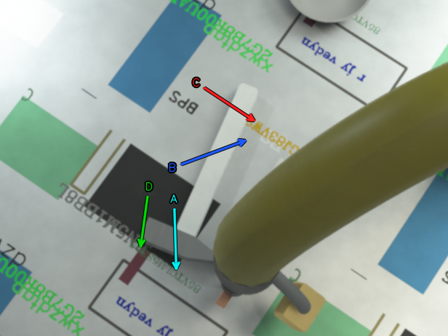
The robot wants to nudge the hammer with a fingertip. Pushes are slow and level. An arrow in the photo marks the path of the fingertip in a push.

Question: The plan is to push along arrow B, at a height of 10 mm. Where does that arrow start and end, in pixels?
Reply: From (181, 164) to (244, 140)

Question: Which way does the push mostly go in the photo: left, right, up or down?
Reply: right

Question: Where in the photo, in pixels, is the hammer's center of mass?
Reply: (182, 233)

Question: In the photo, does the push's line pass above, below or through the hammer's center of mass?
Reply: Above it

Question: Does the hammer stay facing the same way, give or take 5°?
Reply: No
